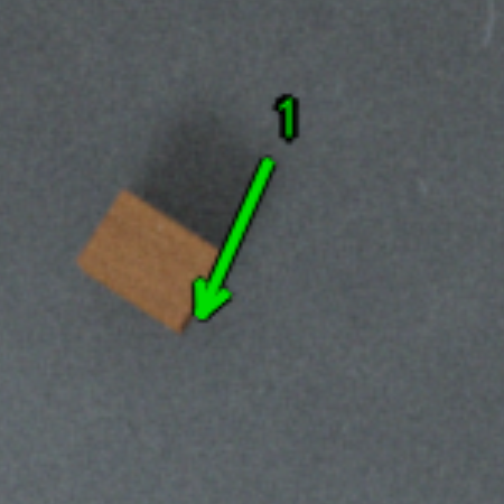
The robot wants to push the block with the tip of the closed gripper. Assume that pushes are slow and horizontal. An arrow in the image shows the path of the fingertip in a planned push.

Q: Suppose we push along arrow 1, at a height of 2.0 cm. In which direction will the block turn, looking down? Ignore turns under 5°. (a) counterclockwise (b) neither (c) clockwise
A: c
